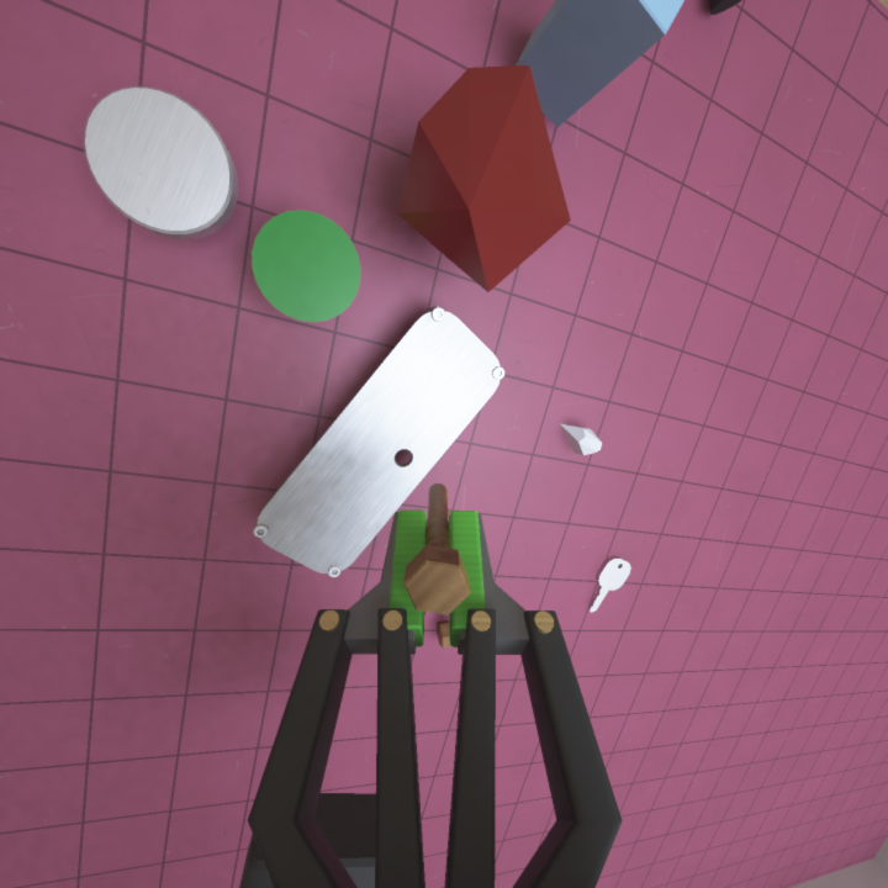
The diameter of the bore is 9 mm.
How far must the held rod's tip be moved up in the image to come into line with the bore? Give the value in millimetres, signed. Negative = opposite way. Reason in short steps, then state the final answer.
Leading end at [437, 491], bore at [403, 458]
Gap along the axis ≈ 52.0 mm
Pushed straight in, it lands at [409, 451]
Its miss has a component of 6.2 px up in the image
Scale that way ≈ 1.88 px/mm
Offset = 6.2 / 1.88 = 3.3 mm
Answer: -3.3
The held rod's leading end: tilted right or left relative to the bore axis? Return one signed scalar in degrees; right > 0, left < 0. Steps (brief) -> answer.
Leading end at [437, 491]
50 mm back along its center line: [437, 571]
If it were straight, that would be at [490, 567]
The difference has a component of 51.5 px left
At about 3.73 px/mm, that's 51.5 / 3.73 = 13.8 mm
Its rear end leans asin(13.8 / 50) = 16° that way, so its leading end points right
Answer: 16
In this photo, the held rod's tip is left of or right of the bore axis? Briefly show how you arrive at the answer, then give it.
Leading end at [437, 491], bore at [403, 458]
Gap along the axis ≈ 52.0 mm
Pushed straight in, it lands at [409, 451]
Its miss has a component of 6.1 px right
Scale that way ≈ 1.95 px/mm
Offset = 6.1 / 1.95 = 3.1 mm
Answer: Right
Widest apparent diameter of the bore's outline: 18 px
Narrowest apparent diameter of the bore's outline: 16 px
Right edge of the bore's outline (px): [412, 457]
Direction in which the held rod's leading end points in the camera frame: [0.00, -0.27, 0.96]
